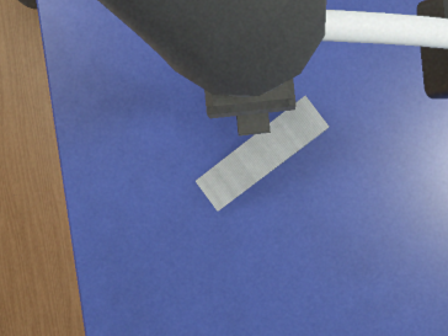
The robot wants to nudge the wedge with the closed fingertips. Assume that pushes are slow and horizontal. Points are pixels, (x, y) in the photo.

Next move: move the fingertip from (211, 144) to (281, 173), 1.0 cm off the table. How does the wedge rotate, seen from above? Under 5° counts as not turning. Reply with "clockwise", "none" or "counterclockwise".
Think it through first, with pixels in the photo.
In the photo, it goes mostly right.
The center of mass is at (276, 143).
The push's line passes below the center of mass.
Pushing right, below the center of mass, turns it counterclockwise.
Answer: counterclockwise
